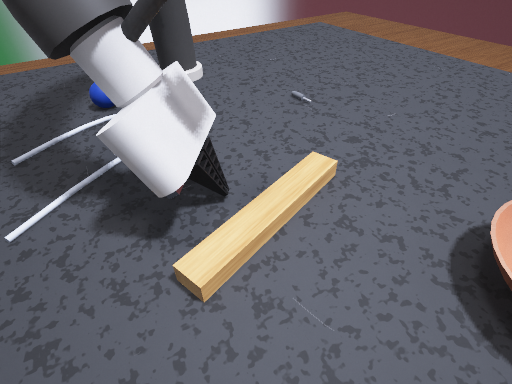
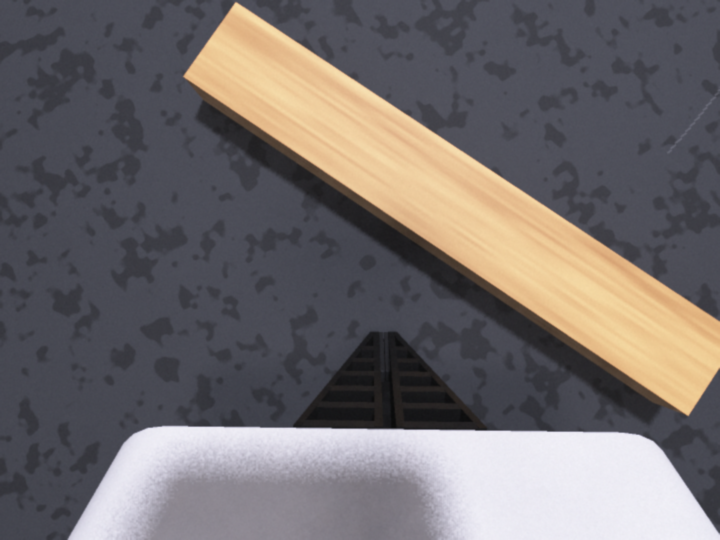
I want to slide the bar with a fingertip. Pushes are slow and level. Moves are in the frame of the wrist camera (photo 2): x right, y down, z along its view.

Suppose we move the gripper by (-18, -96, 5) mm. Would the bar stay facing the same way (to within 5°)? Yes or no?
No

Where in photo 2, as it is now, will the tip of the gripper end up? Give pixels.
(332, 70)

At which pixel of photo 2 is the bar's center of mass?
(450, 208)

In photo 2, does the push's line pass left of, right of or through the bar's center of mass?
Left of it

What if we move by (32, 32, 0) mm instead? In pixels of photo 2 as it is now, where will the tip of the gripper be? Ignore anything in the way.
(474, 429)
